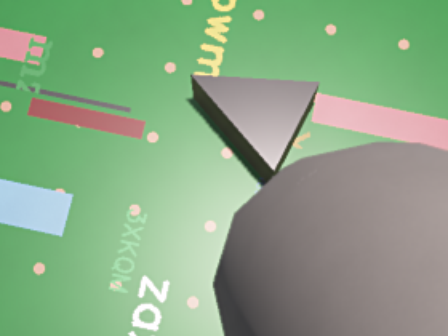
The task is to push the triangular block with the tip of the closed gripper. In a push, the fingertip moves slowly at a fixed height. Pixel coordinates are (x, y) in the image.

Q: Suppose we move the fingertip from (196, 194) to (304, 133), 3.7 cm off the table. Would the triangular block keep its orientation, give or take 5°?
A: No.

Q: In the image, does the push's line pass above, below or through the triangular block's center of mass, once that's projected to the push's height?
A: Below it

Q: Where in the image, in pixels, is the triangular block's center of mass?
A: (260, 119)

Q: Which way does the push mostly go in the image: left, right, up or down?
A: right
